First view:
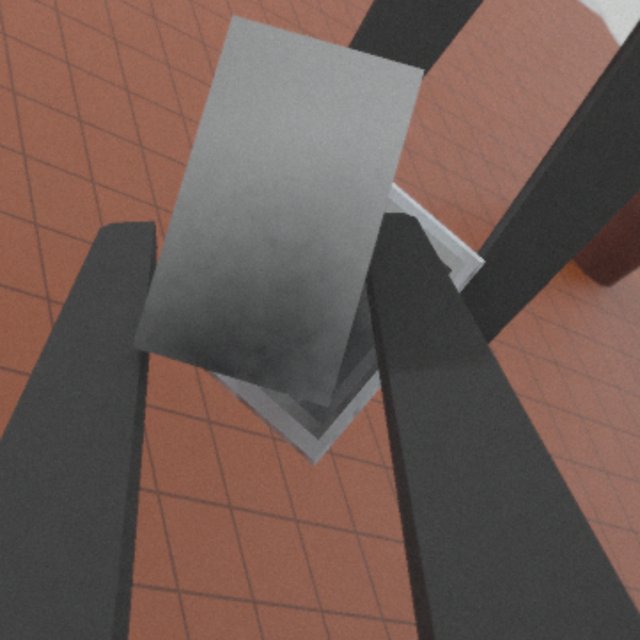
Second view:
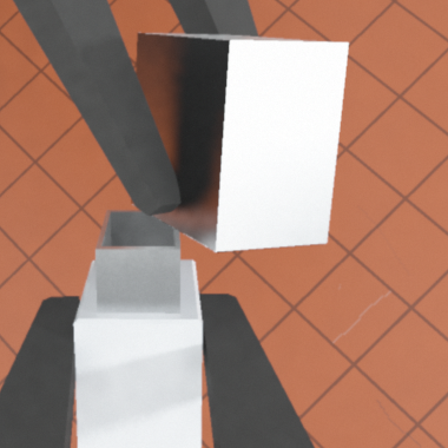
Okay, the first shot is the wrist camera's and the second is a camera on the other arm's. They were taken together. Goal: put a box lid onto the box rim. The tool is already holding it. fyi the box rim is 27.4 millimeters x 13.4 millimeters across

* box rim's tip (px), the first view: (350, 314)
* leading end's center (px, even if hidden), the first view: (275, 226)
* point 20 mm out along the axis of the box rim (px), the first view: (371, 321)
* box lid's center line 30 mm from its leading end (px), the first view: (279, 207)
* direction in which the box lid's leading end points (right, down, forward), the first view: [0.03, 0.13, 0.99]
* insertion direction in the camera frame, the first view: [-0.02, 0.10, 1.00]
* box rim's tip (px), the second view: (140, 227)
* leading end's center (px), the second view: (220, 223)
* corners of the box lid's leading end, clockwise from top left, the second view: (130, 204), (224, 199), (326, 244), (215, 253)
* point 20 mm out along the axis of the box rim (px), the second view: (139, 110)
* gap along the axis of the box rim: 1 mm
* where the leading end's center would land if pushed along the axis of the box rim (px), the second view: (220, 230)
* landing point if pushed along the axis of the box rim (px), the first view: (275, 226)

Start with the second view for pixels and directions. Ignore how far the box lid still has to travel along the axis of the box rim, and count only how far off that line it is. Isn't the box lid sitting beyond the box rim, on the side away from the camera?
No

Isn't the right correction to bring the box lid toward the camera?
No

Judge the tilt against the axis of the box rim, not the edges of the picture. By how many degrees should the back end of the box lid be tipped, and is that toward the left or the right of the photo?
3°, toward the left.

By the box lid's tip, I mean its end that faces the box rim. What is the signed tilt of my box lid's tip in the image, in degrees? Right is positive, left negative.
-3°

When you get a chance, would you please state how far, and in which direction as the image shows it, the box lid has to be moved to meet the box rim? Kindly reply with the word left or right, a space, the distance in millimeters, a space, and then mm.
left 14 mm

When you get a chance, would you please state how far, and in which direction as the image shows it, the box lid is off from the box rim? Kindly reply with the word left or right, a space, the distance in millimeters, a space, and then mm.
right 14 mm

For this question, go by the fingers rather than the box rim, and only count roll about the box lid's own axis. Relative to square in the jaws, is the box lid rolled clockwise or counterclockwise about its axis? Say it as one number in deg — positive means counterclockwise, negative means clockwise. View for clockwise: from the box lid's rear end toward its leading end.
-18

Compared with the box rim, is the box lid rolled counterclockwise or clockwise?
counterclockwise

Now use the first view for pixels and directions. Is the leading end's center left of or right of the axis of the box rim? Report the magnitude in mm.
left, 9 mm

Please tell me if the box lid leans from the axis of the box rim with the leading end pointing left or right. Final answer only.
right
